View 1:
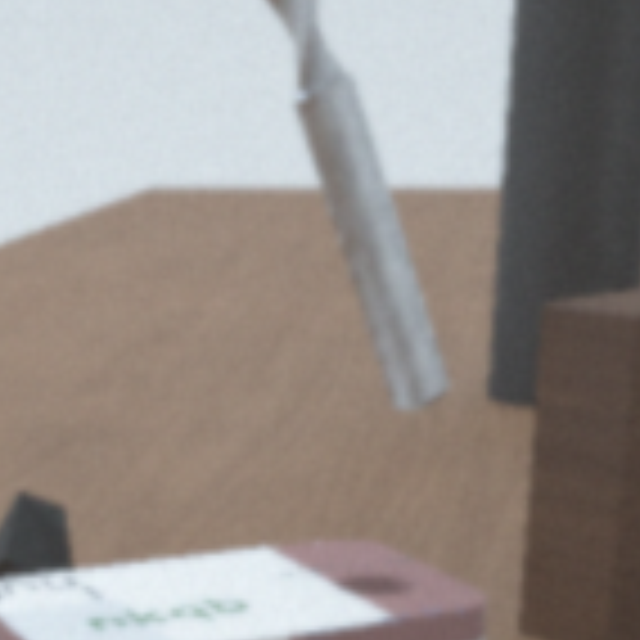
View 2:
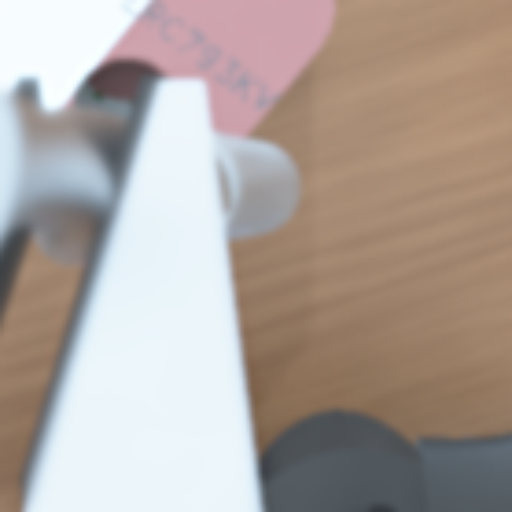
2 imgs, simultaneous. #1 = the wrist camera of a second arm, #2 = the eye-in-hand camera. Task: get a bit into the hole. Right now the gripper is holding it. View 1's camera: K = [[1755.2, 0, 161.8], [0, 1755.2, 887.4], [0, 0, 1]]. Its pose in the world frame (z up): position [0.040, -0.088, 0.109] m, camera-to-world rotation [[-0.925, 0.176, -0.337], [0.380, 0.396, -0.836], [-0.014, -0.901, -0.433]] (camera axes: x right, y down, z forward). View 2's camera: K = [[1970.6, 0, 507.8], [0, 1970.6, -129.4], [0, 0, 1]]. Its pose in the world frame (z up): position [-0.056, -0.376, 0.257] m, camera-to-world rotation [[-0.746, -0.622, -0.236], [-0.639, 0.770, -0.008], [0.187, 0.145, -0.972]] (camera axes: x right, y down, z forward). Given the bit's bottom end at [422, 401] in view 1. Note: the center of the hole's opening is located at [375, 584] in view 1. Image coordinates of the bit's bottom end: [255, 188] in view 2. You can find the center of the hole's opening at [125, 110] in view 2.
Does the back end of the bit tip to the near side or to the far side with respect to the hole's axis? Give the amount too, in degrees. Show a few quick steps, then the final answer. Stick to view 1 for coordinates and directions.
If it were straight, the bit would be seen about 80° from end-on
It's seen about 76° from end-on
Its back end leans 80 - 76 = 4° to the near side, so its leading end points to the far side
Answer: 4 degrees to the near side

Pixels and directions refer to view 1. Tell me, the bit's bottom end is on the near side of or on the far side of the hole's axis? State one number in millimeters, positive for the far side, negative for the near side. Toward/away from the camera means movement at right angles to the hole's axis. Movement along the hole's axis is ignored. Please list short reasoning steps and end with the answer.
View 1: leading end at [422, 401], hole at [375, 584]
View 2: leading end at [255, 188], hole at [125, 110]
Let g be the gap along the axis, d the offset away from view 1's camera, and s the offset to the right in view 1
s ≈ 6.2 mm
In view 1 it looks 28.7 mm out along the axis: 0.96 g + 0.27 d = 28.7
In view 2 it looks 13.4 mm across the axis (right is positive): 0.93 d + 0.37 s = 13.4
Solving: g = 26.5 mm, d = 11.9 mm
Answer: 11.9

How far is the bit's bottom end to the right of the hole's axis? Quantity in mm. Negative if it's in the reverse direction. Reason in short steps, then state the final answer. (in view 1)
Leading end at [422, 401], hole at [375, 584]
Gap along the axis ≈ 26.5 mm
Pushed straight in, it lands at [414, 564]
Its miss has a component of 38.3 px right
Scale that way ≈ 6.21 px/mm
Offset = 38.3 / 6.21 = 6.2 mm
Answer: 6.2
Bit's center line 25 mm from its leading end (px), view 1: [373, 245]
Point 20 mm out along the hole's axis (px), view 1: [380, 457]
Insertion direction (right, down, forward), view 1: [0.01, 0.90, 0.43]
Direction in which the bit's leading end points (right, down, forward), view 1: [0.36, 0.83, 0.42]
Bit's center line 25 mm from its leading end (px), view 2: [221, 187]
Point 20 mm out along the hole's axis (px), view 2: [124, 160]
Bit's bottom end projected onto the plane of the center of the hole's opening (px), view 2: [241, 120]
